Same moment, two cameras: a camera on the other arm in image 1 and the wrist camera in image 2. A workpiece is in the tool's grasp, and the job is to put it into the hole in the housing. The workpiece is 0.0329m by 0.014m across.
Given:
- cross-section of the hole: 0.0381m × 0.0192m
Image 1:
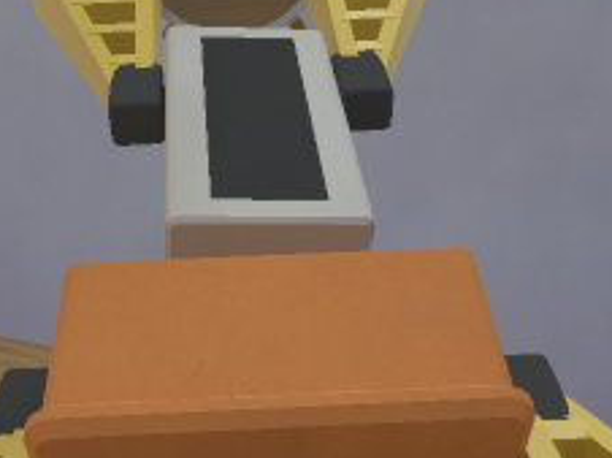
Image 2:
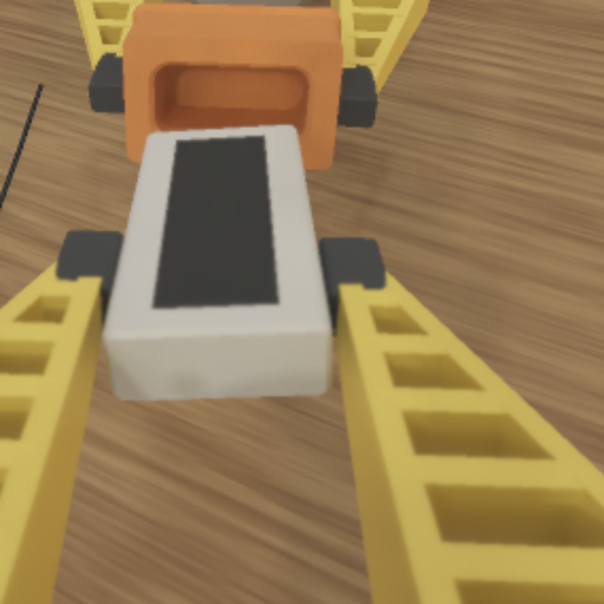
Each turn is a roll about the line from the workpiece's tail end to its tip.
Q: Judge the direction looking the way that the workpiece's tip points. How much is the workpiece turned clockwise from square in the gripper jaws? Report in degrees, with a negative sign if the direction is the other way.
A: -5
